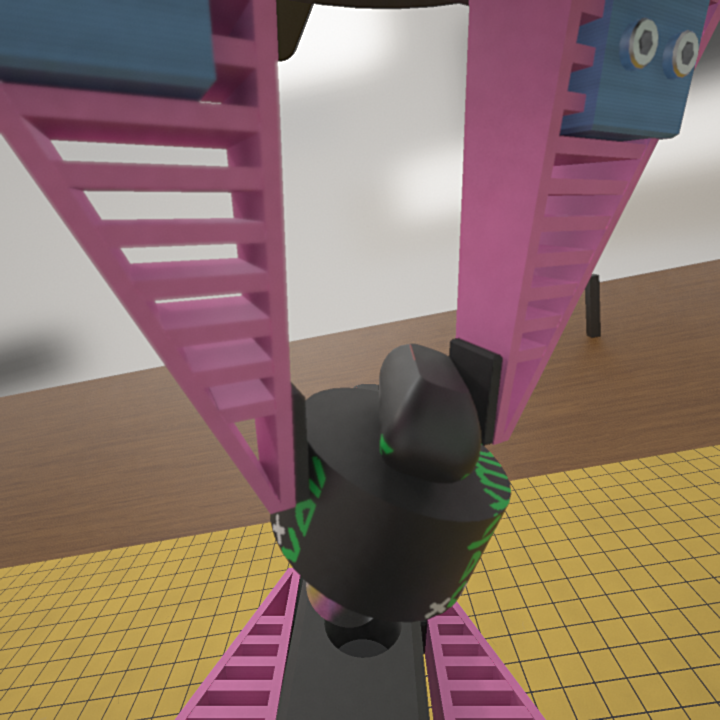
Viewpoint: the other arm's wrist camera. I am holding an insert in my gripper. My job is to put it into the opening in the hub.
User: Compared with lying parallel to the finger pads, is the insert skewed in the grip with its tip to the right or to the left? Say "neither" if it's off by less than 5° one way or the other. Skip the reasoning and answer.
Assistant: Left

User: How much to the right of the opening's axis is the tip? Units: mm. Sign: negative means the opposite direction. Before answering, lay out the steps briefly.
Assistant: Tip at [341, 594], opening at [363, 619]
Gap along the axis ≈ 11.2 mm
Pushed straight in, it lands at [342, 641]
Its miss has a component of 20.8 px to the left
Scale that way ≈ 5.5 px/mm
Offset = 20.8 / 5.5 = 3.8 mm
Final answer: -3.8

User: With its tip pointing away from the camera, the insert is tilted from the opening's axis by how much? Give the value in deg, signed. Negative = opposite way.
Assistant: -2

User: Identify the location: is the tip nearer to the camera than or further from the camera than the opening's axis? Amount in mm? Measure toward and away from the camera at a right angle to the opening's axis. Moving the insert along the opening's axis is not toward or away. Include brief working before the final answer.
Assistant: Tip at [341, 594], opening at [363, 619]
Gap along the axis ≈ 11.2 mm
Pushed straight in, it lands at [342, 641]
Its miss has a component of 22.1 px nearer to the camera
Scale that way ≈ 5.09 px/mm
Offset = 22.1 / 5.09 = 4.3 mm
Final answer: Nearer, 4.3 mm

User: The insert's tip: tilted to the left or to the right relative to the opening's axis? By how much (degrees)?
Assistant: Left, 19°

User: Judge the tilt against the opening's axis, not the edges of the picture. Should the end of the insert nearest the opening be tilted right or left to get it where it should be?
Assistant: right

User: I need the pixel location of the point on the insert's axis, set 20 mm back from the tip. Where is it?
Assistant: [381, 498]

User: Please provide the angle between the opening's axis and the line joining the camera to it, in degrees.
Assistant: 39°

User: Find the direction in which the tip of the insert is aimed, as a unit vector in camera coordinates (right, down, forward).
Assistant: [-0.32, 0.90, 0.29]

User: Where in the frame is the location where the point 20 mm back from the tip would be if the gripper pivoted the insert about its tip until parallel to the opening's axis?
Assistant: [339, 495]
